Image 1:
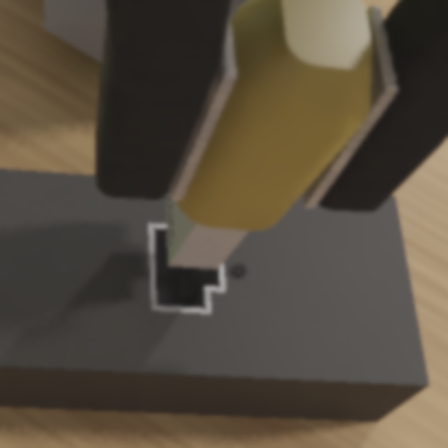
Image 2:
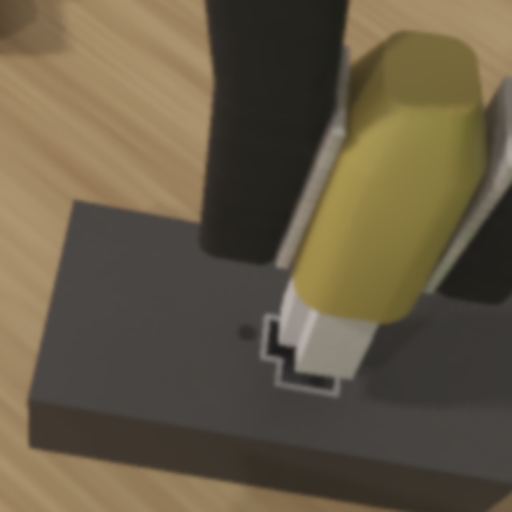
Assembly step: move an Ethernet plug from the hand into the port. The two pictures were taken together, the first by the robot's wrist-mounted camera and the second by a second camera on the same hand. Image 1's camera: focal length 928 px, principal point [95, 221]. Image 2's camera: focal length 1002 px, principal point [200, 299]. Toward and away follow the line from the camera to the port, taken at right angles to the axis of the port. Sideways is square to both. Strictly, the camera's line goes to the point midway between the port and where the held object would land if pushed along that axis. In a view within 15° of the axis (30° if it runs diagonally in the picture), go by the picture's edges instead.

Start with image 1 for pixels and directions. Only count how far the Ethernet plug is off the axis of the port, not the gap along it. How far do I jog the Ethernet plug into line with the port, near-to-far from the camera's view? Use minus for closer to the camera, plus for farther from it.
-2 mm

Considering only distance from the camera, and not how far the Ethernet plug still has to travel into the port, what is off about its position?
It is too far from the camera

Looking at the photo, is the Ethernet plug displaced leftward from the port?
Yes

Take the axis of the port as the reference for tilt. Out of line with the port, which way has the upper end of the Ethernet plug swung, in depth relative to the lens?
Toward the lens

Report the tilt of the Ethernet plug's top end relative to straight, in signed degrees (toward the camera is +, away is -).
+1.7°

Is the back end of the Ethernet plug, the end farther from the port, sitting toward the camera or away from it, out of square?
Toward the camera

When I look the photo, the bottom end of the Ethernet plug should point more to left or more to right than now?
right

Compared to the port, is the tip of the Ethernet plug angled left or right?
Left.

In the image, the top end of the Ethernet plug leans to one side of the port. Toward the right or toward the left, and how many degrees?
Toward the right, 4.0°
